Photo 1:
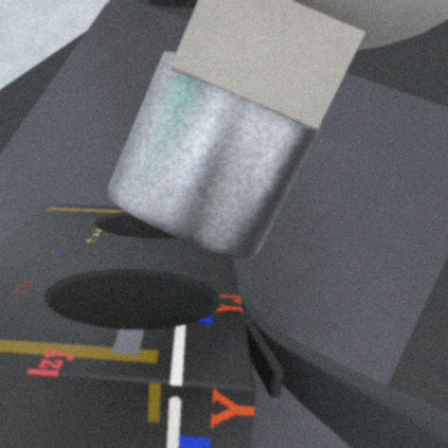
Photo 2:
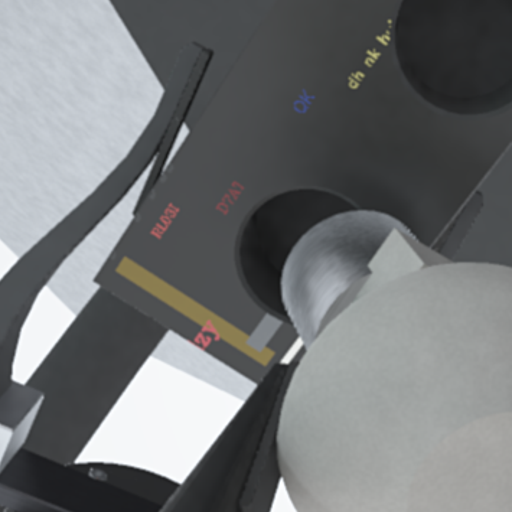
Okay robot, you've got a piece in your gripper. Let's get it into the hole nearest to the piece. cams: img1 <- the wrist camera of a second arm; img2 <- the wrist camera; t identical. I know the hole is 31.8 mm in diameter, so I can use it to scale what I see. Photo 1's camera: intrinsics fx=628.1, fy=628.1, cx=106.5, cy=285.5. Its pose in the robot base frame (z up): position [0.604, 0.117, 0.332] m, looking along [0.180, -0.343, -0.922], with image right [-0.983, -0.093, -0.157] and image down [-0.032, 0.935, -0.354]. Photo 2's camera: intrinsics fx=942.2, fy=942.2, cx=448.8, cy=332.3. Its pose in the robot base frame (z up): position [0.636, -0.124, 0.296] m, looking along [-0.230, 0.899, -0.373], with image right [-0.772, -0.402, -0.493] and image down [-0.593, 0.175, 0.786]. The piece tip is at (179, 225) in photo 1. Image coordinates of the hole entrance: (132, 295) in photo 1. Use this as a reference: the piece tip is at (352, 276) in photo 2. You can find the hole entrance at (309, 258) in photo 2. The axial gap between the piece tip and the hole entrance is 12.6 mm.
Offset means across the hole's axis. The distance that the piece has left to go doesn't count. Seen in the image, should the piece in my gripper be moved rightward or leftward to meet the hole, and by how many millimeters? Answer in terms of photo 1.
Leftward, 8.6 mm
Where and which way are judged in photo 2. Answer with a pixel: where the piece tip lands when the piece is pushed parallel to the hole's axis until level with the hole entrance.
(356, 257)
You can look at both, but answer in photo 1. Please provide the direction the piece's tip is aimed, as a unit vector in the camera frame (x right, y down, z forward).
[-0.38, 0.89, 0.26]
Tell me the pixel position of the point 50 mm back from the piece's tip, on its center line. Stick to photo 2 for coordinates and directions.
(436, 404)
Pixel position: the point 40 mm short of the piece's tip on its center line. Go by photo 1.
(272, 19)
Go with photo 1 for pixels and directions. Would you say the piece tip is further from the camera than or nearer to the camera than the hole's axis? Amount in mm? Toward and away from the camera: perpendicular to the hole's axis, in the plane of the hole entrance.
Further, 6.0 mm
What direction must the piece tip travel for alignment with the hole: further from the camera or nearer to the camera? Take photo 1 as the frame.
Nearer
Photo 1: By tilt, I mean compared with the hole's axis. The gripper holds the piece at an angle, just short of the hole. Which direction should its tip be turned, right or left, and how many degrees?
Right, 21 degrees
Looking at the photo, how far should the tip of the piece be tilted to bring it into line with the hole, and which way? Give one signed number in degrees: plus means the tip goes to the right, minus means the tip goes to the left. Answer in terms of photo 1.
21°
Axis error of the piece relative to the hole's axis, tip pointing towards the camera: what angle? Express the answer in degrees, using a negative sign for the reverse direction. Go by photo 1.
5
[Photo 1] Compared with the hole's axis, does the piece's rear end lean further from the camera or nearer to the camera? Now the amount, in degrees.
Further, 5 degrees
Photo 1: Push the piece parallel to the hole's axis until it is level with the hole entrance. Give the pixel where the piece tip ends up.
(176, 286)
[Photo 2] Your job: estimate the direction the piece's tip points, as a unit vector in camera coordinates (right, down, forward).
[-0.37, -0.49, 0.79]
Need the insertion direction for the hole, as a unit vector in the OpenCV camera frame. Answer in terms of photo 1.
[-0.01, 0.94, 0.33]
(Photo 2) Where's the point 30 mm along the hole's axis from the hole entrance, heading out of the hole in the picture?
(292, 306)
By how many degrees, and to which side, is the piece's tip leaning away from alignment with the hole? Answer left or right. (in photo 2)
22 degrees, left
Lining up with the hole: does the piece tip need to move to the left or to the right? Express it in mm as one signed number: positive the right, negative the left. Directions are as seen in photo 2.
-10.0
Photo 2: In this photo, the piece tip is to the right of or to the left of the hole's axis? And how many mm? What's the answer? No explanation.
Right, 10.0 mm
